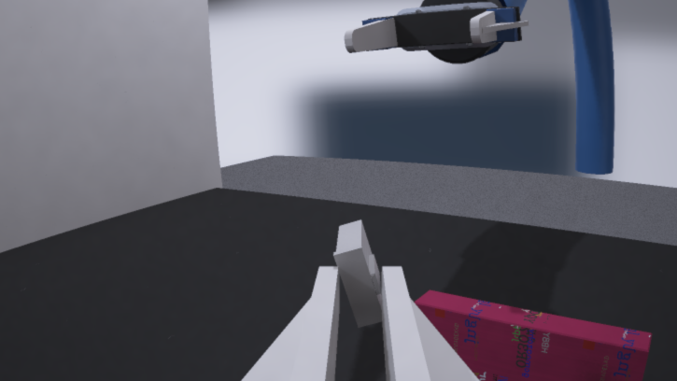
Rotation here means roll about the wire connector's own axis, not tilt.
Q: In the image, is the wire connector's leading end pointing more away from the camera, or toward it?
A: Away

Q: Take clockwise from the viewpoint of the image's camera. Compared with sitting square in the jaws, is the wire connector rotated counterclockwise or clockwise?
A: Counterclockwise
